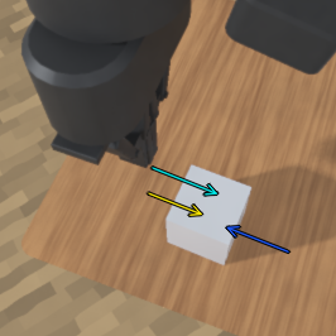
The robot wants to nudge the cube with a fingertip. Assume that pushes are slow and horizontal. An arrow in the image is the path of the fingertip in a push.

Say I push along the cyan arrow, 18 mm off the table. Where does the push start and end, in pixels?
From (152, 167) to (216, 193)

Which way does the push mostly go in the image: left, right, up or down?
right

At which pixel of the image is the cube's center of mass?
(207, 215)

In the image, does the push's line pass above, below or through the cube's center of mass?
Above it

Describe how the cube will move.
It slides, and turns clockwise by about 35° (seen from above).
